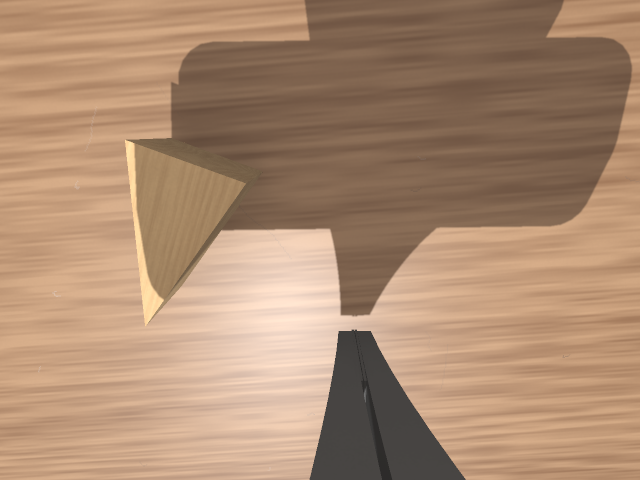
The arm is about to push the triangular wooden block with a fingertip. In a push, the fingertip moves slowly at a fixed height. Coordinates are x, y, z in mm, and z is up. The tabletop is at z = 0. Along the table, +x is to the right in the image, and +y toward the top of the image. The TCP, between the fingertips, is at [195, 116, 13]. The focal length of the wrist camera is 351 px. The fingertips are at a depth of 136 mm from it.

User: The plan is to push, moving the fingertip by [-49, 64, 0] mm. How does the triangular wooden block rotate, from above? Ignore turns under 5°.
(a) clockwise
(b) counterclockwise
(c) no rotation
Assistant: b

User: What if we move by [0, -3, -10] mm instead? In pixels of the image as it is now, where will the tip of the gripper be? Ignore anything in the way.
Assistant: [351, 332]

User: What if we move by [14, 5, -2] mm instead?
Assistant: [390, 325]
